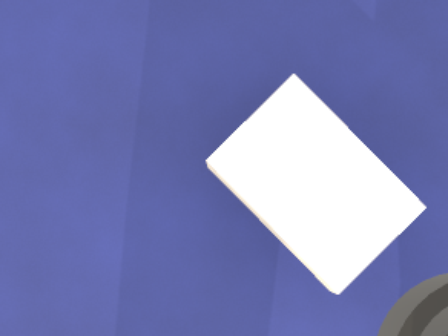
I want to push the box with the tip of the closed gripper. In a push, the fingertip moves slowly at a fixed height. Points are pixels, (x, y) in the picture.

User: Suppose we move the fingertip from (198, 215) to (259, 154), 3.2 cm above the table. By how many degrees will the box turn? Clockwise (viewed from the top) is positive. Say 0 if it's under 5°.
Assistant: 31
